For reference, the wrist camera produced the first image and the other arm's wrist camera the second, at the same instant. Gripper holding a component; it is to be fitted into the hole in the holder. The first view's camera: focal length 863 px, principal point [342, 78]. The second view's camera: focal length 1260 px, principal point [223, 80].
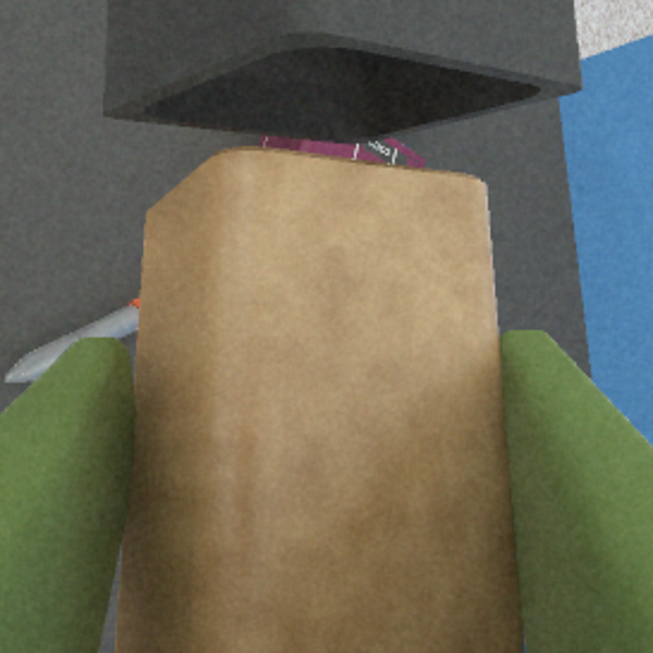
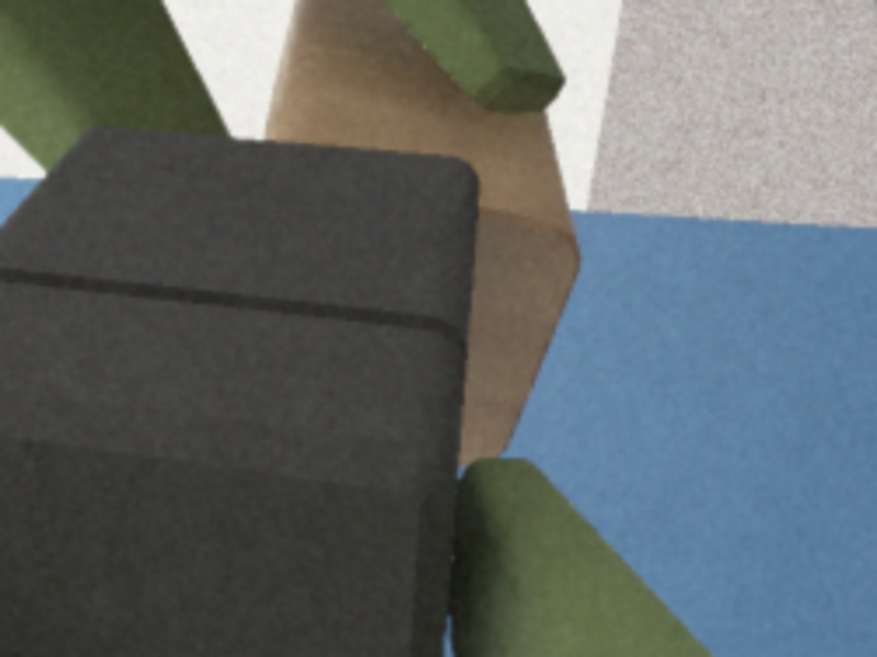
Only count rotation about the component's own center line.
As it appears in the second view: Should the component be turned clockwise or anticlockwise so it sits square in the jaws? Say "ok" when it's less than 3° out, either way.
clockwise
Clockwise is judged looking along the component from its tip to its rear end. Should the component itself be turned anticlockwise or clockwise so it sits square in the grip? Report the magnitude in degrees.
clockwise, 27°
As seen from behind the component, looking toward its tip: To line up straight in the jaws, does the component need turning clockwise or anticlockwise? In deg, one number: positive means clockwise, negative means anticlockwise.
-27
